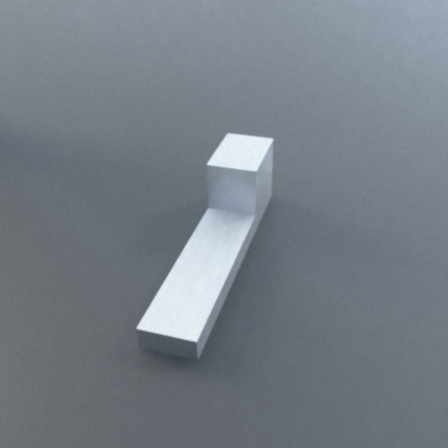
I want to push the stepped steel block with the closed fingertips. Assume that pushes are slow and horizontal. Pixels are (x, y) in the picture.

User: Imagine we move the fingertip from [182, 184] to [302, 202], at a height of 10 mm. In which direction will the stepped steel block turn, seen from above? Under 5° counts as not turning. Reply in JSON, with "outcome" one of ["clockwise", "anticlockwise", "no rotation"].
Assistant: {"outcome": "clockwise"}
